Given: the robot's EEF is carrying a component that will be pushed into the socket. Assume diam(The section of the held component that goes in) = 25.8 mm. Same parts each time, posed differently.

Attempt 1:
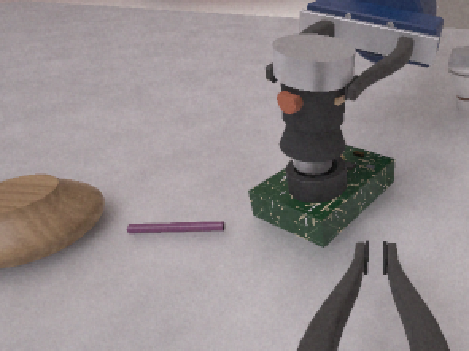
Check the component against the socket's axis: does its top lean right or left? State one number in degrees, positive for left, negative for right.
-5

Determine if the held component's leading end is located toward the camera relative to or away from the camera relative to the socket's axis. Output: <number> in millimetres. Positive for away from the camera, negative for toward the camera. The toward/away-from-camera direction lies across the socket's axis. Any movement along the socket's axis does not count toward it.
-1

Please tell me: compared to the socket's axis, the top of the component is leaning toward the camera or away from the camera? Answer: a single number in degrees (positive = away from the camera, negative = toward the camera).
-6
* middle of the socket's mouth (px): (316, 165)

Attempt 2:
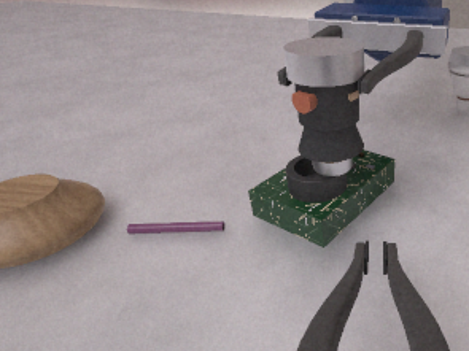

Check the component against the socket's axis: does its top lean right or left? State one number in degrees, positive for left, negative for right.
0

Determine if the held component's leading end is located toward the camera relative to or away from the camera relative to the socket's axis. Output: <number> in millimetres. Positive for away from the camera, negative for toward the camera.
-5

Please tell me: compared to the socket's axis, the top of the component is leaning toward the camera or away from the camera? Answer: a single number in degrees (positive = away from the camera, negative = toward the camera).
0
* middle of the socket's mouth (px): (316, 165)

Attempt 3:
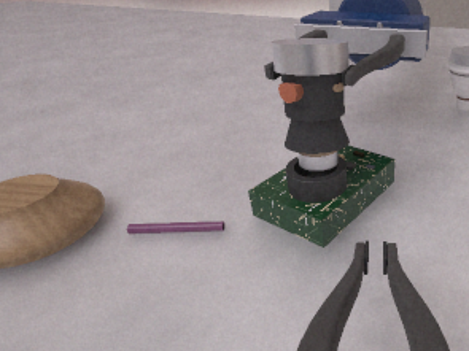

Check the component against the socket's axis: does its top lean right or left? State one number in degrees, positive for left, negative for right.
-1

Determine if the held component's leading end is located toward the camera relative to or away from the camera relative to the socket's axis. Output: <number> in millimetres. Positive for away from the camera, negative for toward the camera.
0

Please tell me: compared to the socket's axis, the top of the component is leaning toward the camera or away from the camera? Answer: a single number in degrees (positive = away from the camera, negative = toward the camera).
+7
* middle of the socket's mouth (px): (316, 165)
